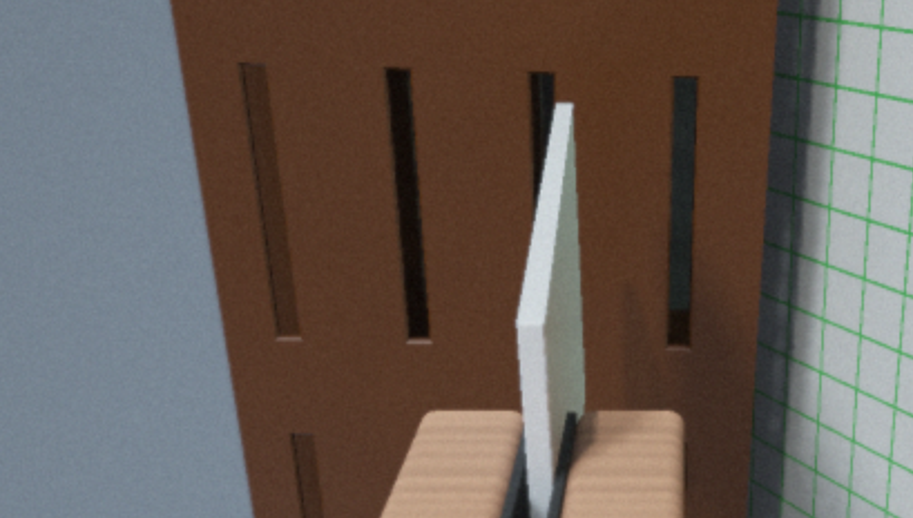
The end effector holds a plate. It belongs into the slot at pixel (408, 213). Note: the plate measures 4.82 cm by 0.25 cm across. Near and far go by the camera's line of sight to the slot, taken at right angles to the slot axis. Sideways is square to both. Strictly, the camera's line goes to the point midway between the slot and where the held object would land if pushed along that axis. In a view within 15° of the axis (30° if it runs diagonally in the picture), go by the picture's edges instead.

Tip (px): (571, 254)
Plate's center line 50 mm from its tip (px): (559, 382)
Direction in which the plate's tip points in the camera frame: [-0.05, -0.50, 0.87]
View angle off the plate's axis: 19°
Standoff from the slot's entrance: 26 mm
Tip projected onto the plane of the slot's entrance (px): (582, 209)
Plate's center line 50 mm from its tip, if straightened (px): (540, 378)
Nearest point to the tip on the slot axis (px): (378, 258)
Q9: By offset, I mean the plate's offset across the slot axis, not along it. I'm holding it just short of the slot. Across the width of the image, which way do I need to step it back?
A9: To the left.
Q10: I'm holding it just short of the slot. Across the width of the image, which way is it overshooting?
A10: To the right.
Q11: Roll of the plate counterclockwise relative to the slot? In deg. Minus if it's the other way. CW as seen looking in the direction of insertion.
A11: 2
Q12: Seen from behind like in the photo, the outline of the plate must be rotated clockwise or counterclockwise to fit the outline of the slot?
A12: clockwise
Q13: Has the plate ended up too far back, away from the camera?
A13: No
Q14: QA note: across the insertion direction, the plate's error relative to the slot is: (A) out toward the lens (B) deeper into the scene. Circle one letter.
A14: A
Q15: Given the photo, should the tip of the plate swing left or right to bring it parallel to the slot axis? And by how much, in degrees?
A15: Right, 3°
